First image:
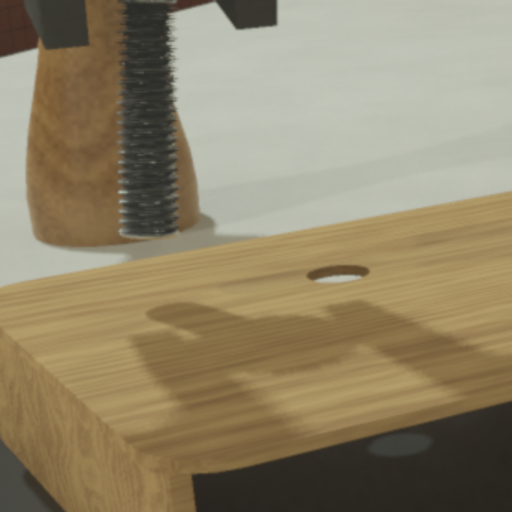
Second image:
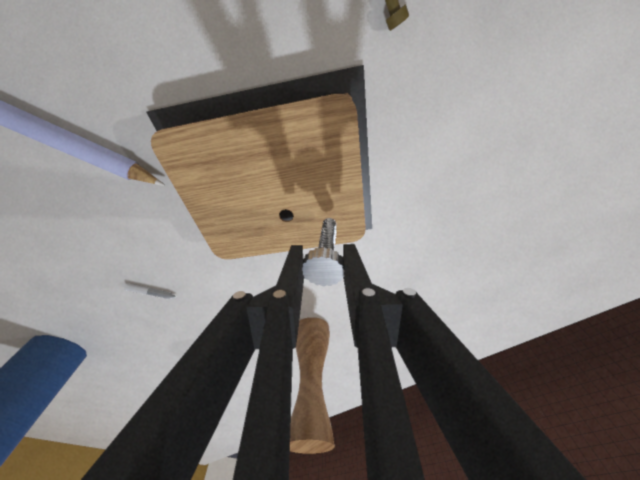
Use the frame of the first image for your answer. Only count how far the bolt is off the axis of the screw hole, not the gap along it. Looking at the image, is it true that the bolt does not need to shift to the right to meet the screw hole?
No

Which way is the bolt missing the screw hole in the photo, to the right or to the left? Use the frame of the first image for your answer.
It's missing it to the left.

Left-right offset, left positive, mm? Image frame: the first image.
30.7 mm

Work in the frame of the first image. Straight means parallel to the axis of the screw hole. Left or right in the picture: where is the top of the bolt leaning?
Right

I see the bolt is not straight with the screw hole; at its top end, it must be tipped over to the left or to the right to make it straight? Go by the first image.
It must be tipped to the left.

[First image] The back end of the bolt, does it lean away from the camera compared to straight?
Yes

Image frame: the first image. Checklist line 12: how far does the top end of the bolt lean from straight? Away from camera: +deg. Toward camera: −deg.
5°

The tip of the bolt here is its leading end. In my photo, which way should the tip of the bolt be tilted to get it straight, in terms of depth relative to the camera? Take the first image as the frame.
Away from the camera

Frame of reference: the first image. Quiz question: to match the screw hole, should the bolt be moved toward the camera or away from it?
Away from it

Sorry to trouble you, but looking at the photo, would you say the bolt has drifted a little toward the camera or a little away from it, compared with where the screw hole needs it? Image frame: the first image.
toward
